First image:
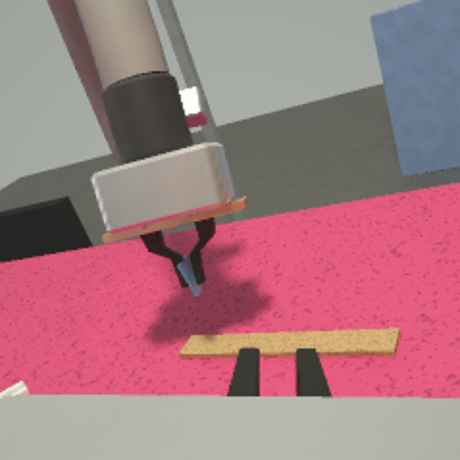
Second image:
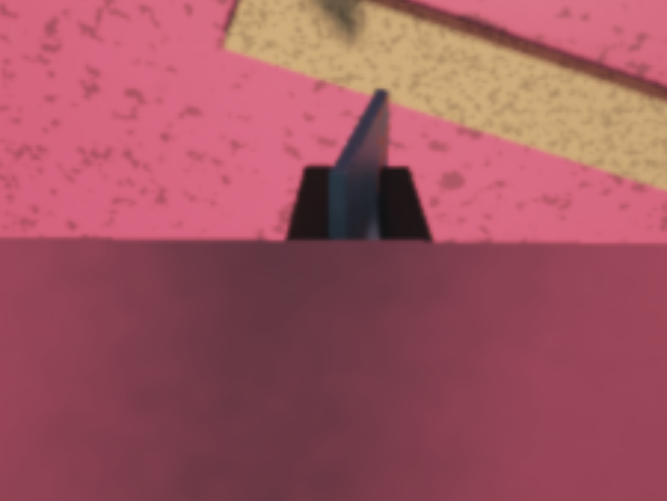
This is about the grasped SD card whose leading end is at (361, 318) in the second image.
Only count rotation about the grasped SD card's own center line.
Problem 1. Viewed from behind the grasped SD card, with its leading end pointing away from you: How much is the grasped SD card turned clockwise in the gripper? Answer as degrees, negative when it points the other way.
16
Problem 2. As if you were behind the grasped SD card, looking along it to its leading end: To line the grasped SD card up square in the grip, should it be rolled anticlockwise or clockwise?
anticlockwise
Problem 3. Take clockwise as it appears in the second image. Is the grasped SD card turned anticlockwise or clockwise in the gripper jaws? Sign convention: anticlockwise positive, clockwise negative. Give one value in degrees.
-16
